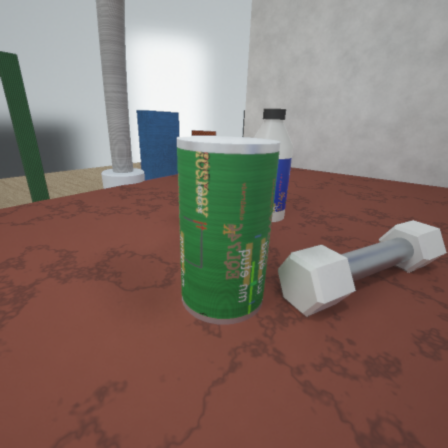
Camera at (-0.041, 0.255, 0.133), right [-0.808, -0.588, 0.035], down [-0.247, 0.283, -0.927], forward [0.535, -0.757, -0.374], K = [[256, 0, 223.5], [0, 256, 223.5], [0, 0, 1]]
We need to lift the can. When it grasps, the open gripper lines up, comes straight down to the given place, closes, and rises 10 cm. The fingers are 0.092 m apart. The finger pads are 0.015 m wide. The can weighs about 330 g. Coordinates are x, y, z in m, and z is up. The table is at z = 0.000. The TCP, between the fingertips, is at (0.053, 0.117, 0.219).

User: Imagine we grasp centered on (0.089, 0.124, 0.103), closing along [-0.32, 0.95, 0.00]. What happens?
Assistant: It slips out as the fingers close.

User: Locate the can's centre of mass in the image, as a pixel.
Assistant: (225, 226)
